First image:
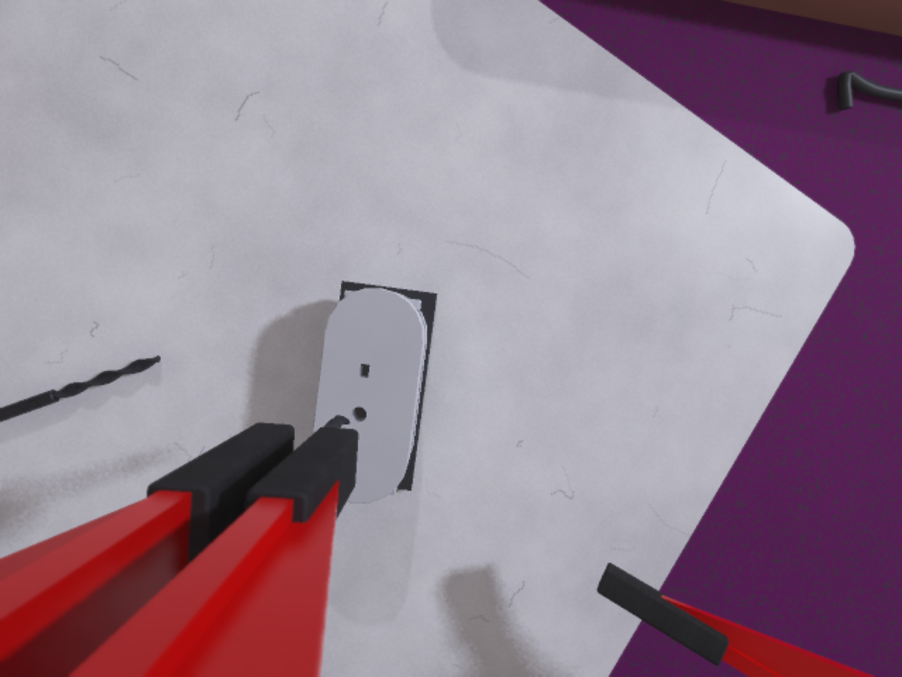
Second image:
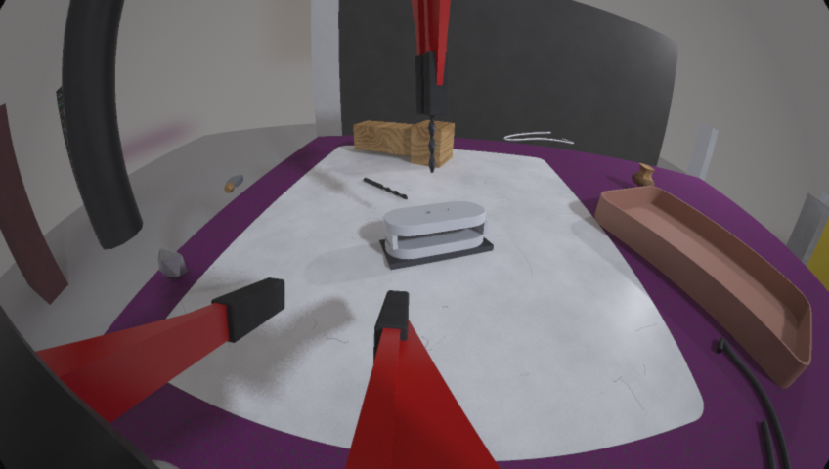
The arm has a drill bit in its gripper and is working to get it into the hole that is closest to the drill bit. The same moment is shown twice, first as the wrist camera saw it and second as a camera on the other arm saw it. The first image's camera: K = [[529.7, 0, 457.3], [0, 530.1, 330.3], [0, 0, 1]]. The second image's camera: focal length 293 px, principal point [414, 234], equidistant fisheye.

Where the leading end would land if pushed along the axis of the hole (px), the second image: [431, 211]
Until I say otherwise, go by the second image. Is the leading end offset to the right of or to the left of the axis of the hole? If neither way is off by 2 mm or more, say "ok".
Right
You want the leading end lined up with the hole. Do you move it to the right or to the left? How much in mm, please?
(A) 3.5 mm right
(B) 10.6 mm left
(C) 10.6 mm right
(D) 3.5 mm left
D
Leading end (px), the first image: [342, 419]
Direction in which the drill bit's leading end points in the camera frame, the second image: [0.02, 0.90, 0.43]
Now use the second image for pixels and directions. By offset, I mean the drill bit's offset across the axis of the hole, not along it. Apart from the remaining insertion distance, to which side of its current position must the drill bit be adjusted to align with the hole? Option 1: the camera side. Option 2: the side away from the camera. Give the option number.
1
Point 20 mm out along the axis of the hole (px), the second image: [426, 183]
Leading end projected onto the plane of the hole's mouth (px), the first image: [359, 402]
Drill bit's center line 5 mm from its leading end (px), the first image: [338, 423]
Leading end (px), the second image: [432, 172]
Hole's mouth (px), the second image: [426, 212]
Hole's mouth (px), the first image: [358, 414]
